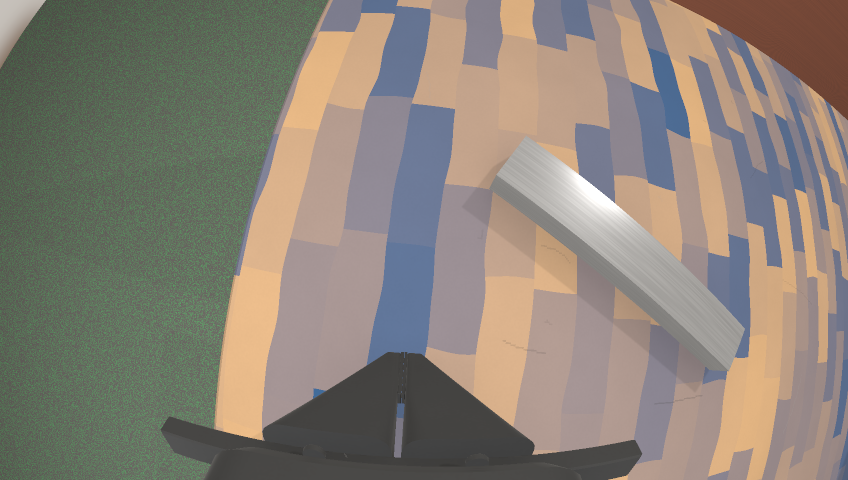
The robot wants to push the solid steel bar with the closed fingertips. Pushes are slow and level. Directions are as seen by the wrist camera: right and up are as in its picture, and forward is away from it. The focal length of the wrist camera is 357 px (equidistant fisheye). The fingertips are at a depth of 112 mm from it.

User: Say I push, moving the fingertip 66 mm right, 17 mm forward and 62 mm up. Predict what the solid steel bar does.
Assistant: It slides, and turns clockwise by about 20° (seen from above).

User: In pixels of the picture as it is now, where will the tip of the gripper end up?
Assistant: (576, 177)

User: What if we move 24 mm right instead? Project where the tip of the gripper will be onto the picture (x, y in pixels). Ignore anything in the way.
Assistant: (476, 356)

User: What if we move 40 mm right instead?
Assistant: (523, 354)

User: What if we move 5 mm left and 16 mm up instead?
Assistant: (388, 307)
